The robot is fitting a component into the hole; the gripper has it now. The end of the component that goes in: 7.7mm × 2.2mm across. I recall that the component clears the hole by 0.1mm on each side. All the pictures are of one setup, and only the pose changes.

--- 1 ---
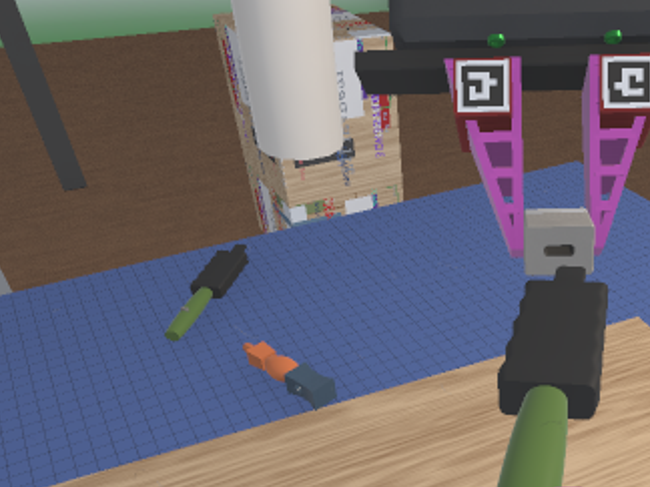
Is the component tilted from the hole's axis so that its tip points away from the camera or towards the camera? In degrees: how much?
Towards, 5°
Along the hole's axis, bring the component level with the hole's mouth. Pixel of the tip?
(565, 248)

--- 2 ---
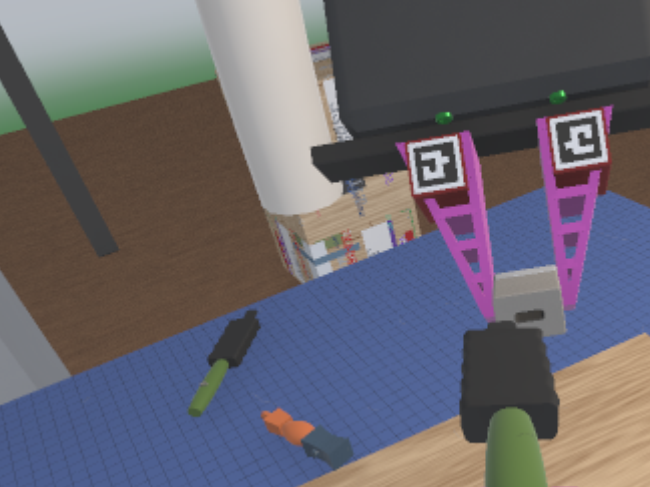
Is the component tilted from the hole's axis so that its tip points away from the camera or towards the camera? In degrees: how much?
Away, 2°
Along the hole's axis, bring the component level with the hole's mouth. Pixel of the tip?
(502, 309)
